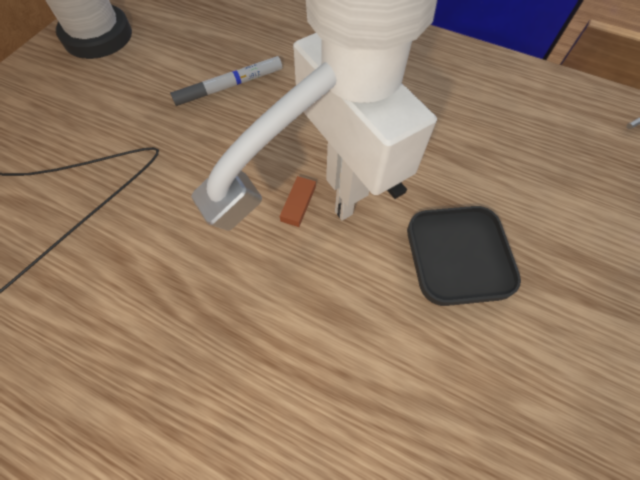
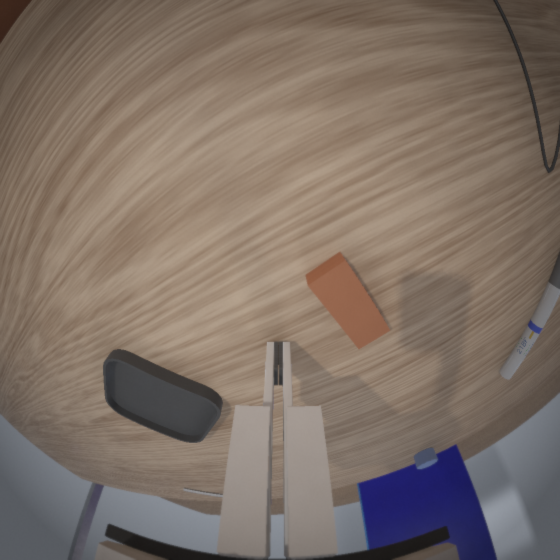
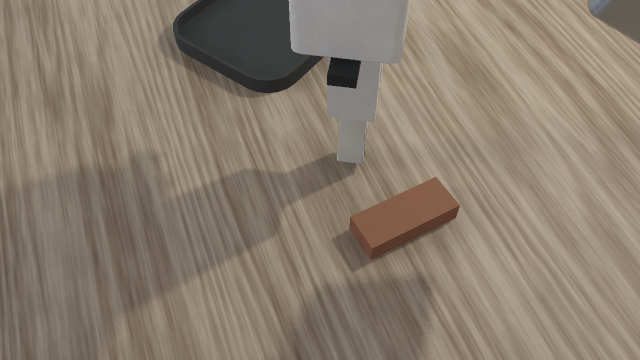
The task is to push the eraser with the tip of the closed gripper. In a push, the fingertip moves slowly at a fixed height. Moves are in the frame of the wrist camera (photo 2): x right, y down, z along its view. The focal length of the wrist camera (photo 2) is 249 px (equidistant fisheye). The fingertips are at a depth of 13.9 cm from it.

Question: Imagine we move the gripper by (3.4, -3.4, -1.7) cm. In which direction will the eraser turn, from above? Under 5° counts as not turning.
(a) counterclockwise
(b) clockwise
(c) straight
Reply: b
